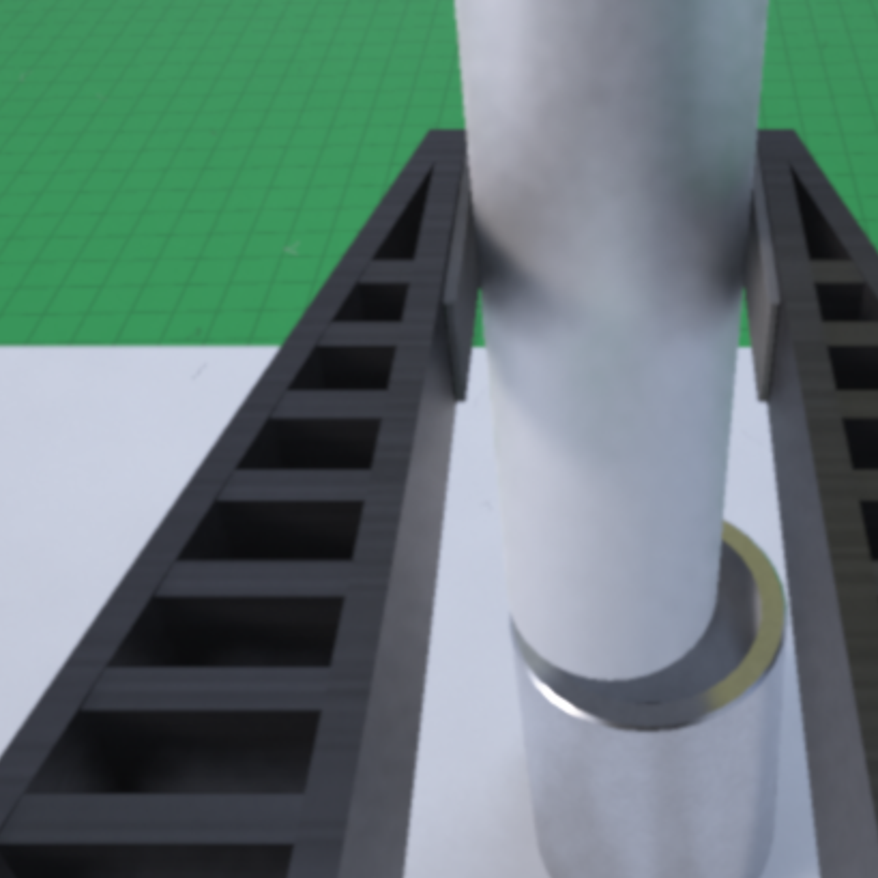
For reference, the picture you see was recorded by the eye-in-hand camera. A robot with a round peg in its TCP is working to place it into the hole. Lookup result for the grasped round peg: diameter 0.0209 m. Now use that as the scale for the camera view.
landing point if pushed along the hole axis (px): (615, 653)
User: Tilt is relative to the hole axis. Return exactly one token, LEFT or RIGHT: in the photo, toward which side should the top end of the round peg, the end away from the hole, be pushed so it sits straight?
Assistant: LEFT
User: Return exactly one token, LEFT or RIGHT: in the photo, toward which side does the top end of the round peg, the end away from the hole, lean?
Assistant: RIGHT
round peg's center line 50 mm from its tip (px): (611, 193)
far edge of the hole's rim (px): (642, 516)
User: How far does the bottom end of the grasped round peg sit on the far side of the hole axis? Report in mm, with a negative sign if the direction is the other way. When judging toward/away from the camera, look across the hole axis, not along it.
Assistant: -6.2
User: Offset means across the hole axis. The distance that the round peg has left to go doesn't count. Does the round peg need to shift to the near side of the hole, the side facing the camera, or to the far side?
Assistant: far
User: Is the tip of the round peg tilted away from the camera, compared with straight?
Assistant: Yes
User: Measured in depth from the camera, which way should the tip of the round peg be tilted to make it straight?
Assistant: Toward the camera
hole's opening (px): (647, 603)
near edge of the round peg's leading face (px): (614, 679)
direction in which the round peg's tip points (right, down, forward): [0.00, 0.78, 0.62]
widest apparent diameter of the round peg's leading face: 209 px
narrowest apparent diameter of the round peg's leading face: 180 px
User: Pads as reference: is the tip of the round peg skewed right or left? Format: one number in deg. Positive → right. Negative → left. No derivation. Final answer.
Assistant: 0
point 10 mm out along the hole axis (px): (645, 541)
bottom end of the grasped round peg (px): (611, 583)
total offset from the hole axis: 7.2 mm
